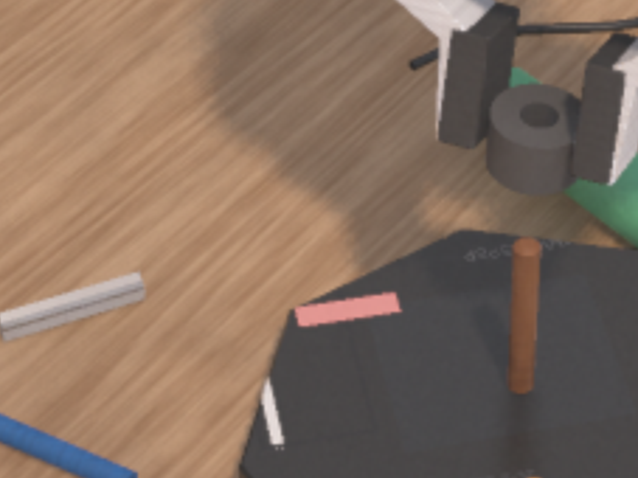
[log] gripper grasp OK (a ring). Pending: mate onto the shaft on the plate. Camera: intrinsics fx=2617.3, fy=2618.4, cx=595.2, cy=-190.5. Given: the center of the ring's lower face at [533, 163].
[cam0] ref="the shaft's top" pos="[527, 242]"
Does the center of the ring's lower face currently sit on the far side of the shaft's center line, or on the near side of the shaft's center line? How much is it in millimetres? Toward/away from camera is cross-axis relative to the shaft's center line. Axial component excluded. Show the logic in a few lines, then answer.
Leading end at [533, 163], shaft at [527, 242]
Gap along the axis ≈ 21.8 mm
Pushed straight on, it lands at [530, 232]
Its miss has a component of 10.8 px to the far side
Scale that way ≈ 2.85 px/mm
Offset = 10.8 / 2.85 = 3.8 mm
Answer: 3.8 mm to the far side

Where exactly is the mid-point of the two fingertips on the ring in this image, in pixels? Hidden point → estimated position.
[536, 145]

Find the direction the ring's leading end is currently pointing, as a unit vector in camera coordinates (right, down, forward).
[-0.10, 0.83, 0.56]

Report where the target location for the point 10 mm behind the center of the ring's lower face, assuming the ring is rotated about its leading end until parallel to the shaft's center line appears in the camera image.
[535, 130]

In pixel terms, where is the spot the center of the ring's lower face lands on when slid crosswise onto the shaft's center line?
[530, 173]
